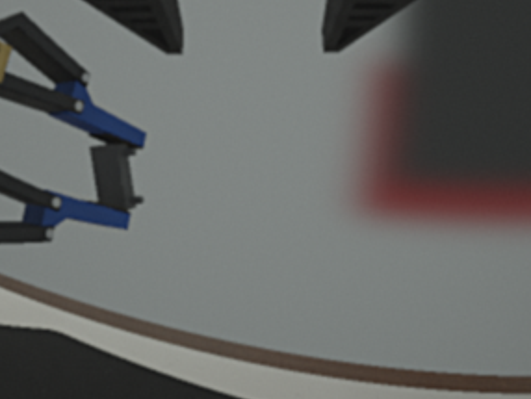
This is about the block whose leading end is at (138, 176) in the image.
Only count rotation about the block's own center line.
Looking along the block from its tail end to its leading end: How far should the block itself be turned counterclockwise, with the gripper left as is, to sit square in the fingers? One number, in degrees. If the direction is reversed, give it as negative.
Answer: 25
